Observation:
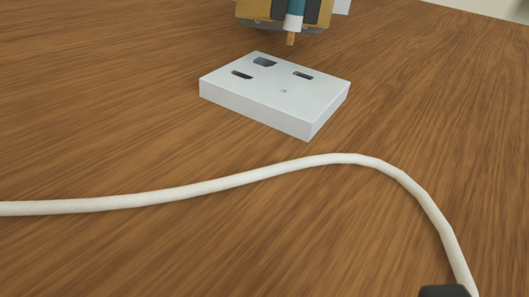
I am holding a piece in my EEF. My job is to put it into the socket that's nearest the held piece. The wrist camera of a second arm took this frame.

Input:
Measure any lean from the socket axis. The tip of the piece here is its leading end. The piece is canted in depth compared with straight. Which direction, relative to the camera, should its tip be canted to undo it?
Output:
Away from the camera
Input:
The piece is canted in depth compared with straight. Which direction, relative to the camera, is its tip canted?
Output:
Toward the camera
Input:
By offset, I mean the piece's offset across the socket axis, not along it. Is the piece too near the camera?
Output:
No
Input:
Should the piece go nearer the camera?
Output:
Yes
